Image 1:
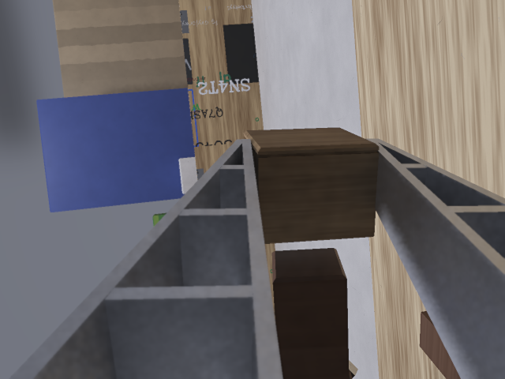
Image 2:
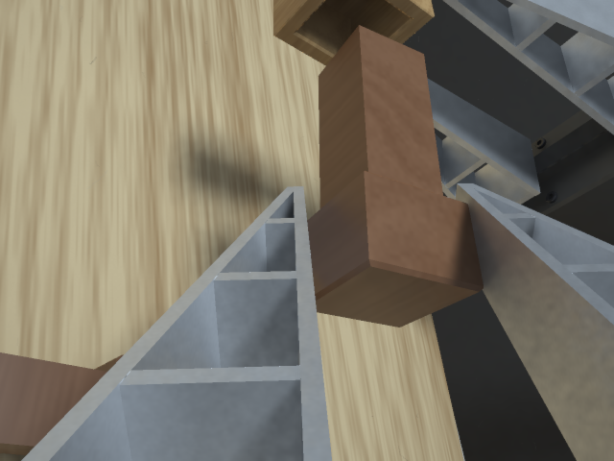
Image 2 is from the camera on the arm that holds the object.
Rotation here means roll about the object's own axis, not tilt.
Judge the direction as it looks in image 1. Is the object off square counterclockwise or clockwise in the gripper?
counterclockwise

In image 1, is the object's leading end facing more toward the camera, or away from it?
toward
